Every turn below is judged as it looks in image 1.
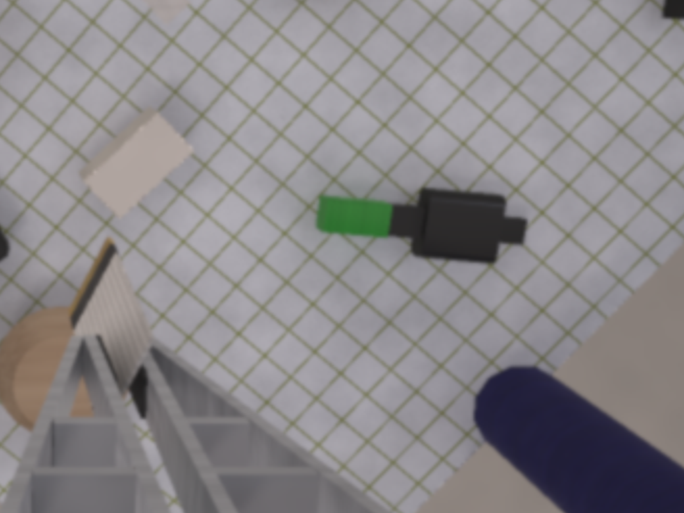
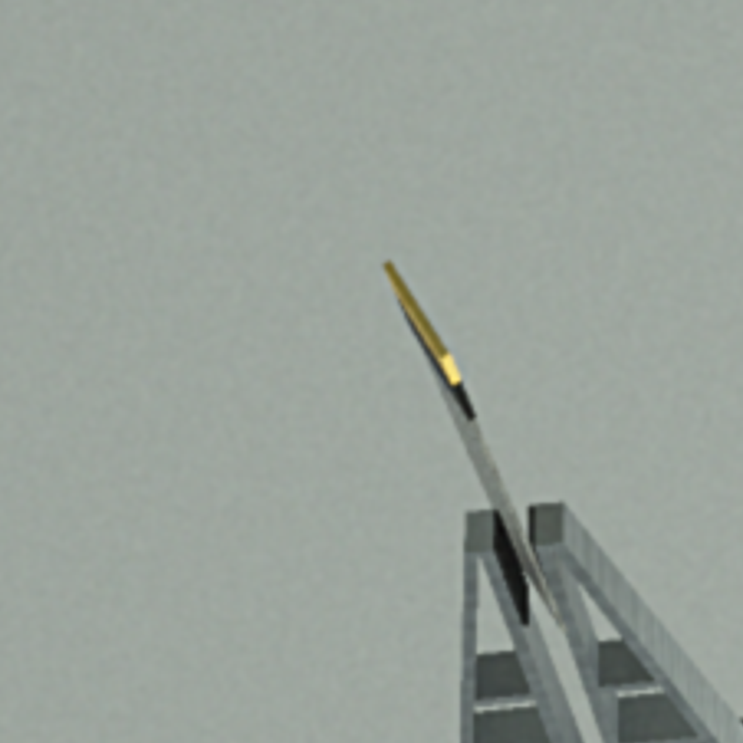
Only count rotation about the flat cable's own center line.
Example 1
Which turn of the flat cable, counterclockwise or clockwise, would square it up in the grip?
Counterclockwise

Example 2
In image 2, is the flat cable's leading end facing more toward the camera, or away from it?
Toward

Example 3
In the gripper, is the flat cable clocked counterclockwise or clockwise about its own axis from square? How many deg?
Clockwise, 26°

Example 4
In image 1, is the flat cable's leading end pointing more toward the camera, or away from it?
Away
